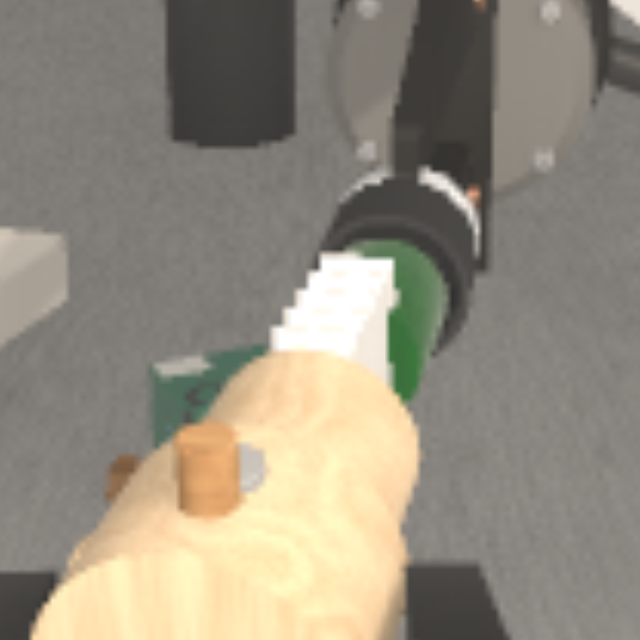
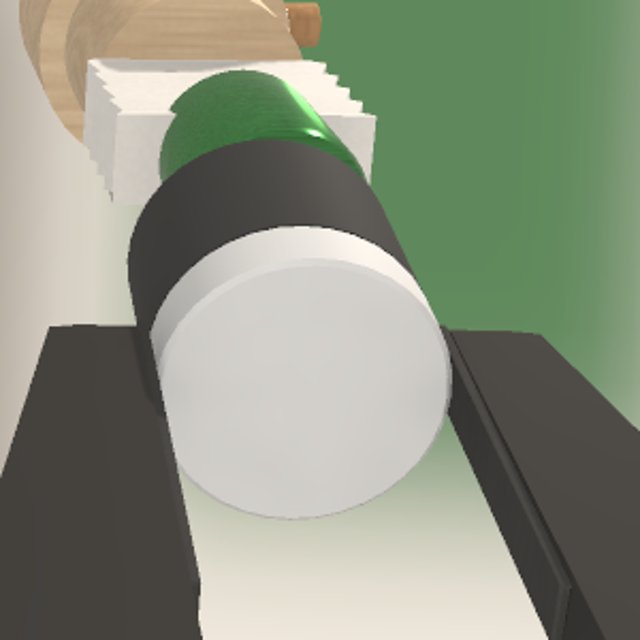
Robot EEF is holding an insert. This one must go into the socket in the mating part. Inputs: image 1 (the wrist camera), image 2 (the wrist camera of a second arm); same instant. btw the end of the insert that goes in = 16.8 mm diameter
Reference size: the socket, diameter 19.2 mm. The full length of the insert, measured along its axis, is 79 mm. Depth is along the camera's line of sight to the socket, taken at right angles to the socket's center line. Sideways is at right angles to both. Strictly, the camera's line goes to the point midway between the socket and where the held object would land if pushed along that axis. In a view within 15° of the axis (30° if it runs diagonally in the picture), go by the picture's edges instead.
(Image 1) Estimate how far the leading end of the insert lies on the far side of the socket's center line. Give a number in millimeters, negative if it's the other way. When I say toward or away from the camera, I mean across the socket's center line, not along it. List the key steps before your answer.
Image 1: leading end at (387, 293), socket at (388, 292)
Image 2: leading end at (282, 215), socket at (259, 261)
Let g be the gap along the axis, d the offset away from image 1's camera, and s the offset to the right in image 1
s ≈ -0.1 mm
In image 1 it looks 0.1 mm out along the axis: 0.39 g + 0.92 d = 0.1
In image 2 it looks 3.3 mm across the axis (right is positive): -1.0 d + 0.08 s = 3.3
Solving: g = 8.1 mm, d = -3.3 mm
=> -3.3
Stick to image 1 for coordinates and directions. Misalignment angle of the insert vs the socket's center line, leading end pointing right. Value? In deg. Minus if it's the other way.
4
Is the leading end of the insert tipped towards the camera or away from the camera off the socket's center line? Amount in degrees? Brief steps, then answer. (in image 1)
If it were straight, the insert would be seen about 23° from end-on
It's seen about 29° from end-on
Its back end leans 29 - 23 = 6° away from the camera, so its leading end points towards the camera
=> 6 degrees towards
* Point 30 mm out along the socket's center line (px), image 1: (358, 385)
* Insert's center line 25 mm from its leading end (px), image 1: (343, 384)
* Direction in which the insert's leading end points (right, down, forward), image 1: [0.23, -0.35, 0.91]
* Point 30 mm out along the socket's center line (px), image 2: (216, 132)
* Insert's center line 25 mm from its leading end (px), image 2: (225, 134)
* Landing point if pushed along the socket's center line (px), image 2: (296, 253)
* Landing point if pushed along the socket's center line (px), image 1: (394, 271)
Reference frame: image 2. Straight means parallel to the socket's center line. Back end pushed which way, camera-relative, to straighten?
Toward the camera.
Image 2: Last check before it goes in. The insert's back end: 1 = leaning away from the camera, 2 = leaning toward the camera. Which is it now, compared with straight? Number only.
1
